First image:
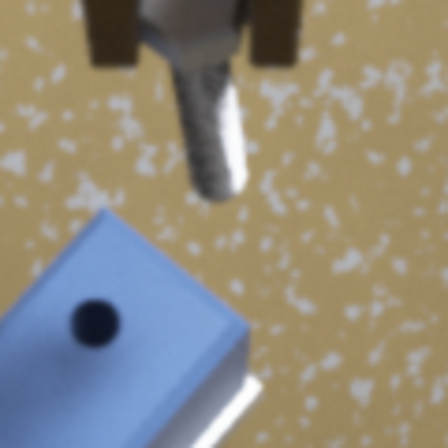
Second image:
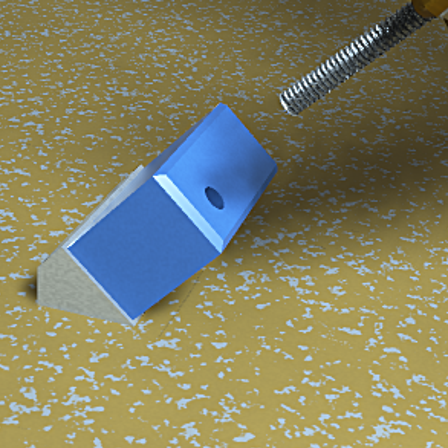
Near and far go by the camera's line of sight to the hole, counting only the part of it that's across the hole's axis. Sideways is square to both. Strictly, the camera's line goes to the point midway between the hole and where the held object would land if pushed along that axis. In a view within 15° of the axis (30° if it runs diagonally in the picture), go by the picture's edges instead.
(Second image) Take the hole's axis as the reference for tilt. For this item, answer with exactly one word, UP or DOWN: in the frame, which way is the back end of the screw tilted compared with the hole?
DOWN
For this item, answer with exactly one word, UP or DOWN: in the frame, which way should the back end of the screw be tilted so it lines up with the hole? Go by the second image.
UP
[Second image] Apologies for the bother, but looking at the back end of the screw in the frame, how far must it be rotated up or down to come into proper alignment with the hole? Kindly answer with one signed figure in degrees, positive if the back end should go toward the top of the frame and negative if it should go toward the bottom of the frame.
+4°
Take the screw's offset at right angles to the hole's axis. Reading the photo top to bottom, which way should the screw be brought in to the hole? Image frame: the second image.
Toward the bottom
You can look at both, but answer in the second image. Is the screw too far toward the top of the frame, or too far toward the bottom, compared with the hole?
Too far toward the top
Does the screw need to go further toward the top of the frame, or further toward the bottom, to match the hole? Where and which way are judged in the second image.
Further toward the bottom
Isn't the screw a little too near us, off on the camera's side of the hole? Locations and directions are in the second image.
Yes
